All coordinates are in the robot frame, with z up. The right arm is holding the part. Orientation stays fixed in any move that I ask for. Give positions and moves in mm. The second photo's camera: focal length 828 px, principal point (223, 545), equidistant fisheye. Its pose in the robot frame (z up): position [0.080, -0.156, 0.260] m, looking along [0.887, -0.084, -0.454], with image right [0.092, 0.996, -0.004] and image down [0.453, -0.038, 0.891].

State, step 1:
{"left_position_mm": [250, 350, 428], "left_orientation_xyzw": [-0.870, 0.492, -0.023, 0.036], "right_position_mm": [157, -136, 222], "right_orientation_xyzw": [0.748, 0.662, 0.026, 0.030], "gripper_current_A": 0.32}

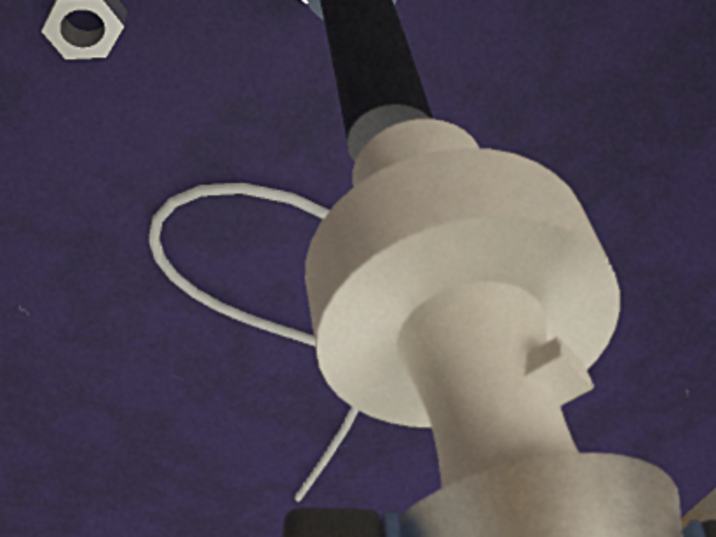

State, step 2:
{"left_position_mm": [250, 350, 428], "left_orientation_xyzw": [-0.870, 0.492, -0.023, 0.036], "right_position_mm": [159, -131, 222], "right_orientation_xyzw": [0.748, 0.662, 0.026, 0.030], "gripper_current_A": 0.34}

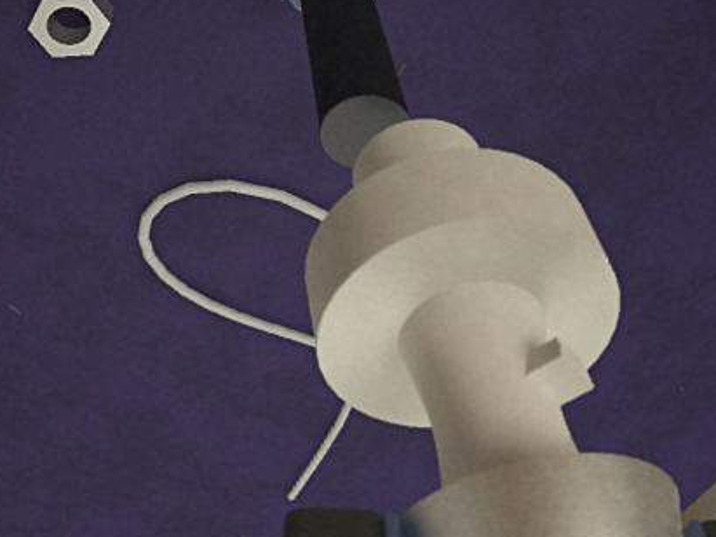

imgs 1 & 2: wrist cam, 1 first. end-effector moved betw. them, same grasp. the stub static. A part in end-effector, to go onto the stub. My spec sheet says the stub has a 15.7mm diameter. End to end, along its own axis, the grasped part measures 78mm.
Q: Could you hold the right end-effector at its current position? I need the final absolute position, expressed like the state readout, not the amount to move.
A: [159, -131, 222]
